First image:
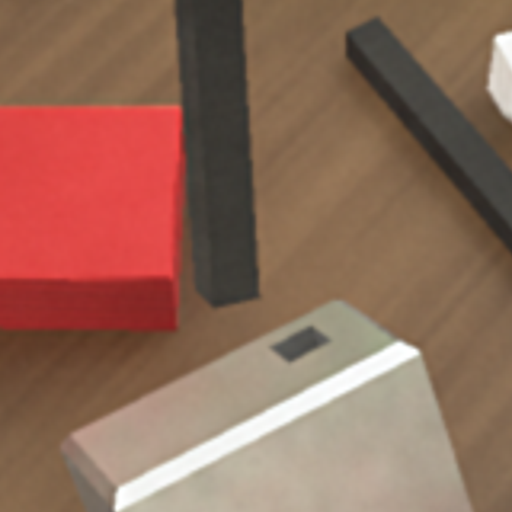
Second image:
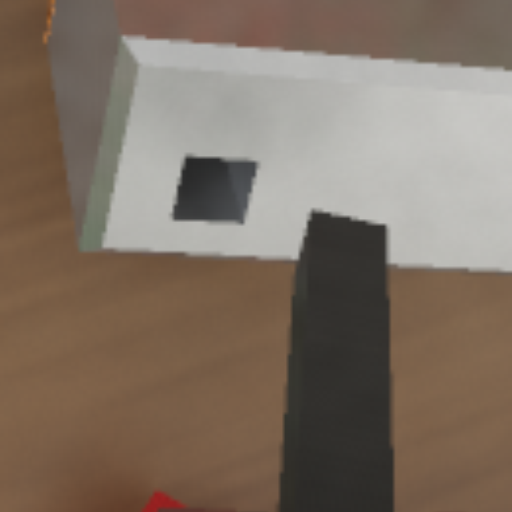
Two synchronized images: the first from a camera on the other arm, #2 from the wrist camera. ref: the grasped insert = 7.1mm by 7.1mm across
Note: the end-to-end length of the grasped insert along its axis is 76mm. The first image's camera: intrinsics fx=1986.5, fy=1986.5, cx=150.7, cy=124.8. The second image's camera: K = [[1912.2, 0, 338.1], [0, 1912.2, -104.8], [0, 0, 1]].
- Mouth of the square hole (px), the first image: (300, 344)
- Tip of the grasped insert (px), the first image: (227, 294)
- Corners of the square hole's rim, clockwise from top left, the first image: (268, 347), (311, 325), (332, 340), (289, 363)
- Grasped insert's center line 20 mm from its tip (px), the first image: (218, 161)
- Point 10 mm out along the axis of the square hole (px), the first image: (279, 285)
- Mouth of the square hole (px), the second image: (214, 190)
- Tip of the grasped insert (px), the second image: (340, 251)
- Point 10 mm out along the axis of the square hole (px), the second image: (231, 251)
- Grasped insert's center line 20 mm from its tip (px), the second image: (337, 373)
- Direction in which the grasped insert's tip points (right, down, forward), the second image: [0.01, -0.32, 0.95]
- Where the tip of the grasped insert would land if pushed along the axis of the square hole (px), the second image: (309, 164)
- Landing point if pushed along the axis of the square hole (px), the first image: (258, 379)

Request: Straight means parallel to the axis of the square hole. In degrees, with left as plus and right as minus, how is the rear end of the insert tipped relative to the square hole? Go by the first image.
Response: -14.9°

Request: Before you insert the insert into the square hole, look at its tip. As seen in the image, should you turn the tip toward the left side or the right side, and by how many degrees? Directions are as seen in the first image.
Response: The right side, 14.9 degrees

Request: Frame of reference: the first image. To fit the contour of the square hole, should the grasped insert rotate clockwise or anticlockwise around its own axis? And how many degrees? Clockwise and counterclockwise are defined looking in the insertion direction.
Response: Anticlockwise, 1.3°

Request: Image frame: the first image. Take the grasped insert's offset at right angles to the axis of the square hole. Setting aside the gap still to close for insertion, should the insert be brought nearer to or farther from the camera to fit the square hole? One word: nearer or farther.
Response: farther

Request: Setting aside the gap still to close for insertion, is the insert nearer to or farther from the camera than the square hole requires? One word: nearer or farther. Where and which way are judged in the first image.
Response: nearer

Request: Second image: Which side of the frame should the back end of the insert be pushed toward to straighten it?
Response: Right

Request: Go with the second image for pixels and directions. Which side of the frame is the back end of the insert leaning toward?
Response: Left

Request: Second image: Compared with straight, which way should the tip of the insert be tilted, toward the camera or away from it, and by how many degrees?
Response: Toward the camera, 10.6°

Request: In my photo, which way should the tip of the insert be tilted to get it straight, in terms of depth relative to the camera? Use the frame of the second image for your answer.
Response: Toward the camera
